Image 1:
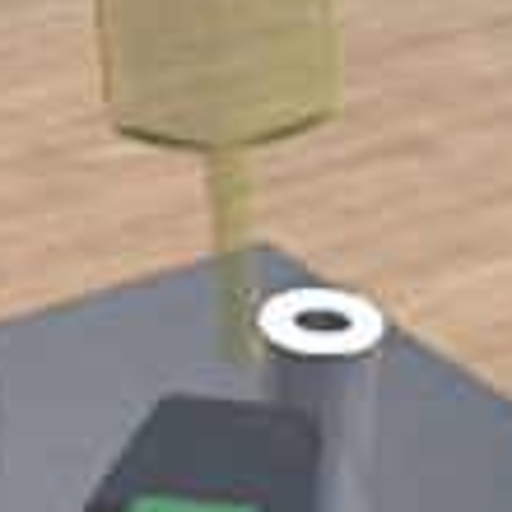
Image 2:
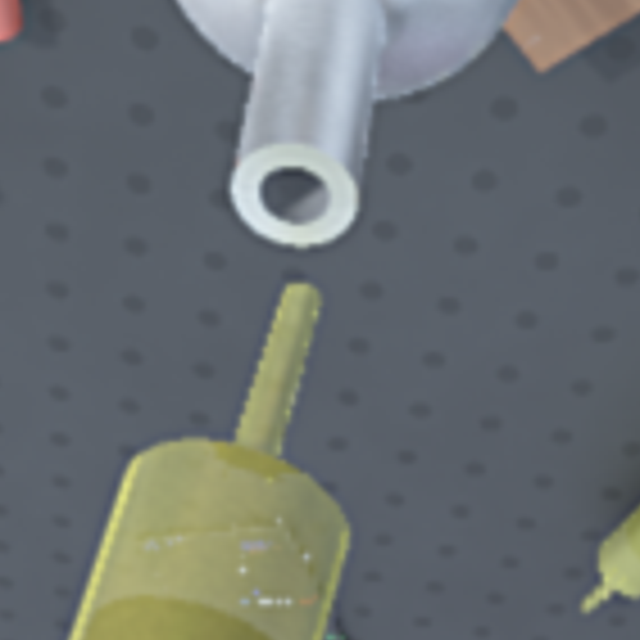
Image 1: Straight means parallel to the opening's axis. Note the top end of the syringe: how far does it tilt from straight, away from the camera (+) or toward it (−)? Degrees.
2°

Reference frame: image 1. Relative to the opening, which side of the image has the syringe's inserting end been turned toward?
Right

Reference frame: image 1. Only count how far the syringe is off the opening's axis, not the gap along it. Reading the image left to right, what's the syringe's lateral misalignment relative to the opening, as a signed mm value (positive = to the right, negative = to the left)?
-6.5 mm

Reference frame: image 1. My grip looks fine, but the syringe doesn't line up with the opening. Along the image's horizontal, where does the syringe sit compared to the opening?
To the left of it.

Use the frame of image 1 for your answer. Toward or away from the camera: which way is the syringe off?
Toward the camera

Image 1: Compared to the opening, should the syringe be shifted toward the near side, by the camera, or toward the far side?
Toward the far side, 7.9 mm.
